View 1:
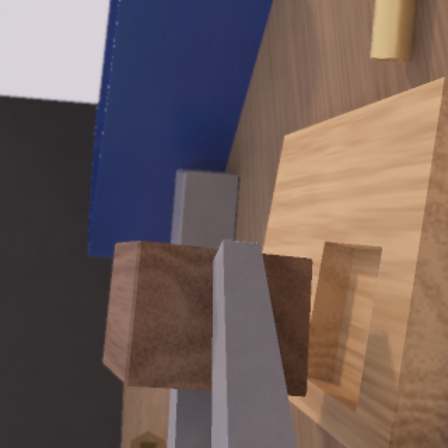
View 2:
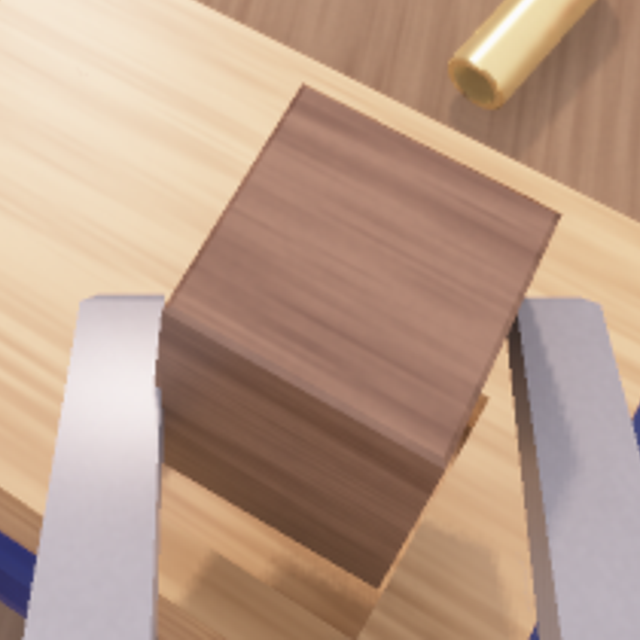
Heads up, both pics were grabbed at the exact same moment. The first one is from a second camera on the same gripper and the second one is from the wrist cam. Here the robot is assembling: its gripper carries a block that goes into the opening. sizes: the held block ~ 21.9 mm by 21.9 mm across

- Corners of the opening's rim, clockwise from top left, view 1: [324, 241], [382, 246], [355, 413], [301, 375]
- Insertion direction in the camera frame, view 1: [0.97, 0.23, 0.09]
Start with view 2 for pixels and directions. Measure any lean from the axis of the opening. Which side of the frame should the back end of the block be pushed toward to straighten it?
Left
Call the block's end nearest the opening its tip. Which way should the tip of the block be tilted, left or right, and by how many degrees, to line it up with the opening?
Right, 3 degrees
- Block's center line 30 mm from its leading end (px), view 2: [368, 259]
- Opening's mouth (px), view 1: [338, 316]
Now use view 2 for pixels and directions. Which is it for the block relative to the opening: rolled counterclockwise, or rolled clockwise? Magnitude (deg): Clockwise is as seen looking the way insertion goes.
Counterclockwise, 4°
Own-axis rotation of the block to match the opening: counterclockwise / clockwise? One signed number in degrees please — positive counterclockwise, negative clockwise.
-4
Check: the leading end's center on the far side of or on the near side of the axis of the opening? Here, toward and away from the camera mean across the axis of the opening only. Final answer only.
Near side
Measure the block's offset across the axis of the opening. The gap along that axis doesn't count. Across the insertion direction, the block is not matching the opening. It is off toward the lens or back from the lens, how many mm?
Toward the lens, 3.2 mm.
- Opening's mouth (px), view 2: [297, 434]
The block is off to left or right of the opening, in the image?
Right
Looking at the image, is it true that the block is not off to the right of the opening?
No
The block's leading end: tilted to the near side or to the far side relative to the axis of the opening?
Far side
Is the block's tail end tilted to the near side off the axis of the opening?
Yes
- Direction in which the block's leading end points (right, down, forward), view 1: [0.97, 0.14, 0.21]
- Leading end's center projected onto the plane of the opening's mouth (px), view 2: [306, 469]
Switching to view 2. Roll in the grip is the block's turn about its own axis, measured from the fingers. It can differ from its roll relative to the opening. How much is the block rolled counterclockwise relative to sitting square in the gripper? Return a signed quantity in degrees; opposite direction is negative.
-28
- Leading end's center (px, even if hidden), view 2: [317, 410]
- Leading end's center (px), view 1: [284, 320]
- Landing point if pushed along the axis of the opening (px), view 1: [341, 332]
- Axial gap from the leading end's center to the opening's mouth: 1.08 cm
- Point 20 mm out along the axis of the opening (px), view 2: [317, 318]
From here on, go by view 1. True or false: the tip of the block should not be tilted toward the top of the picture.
True
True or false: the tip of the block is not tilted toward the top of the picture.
False
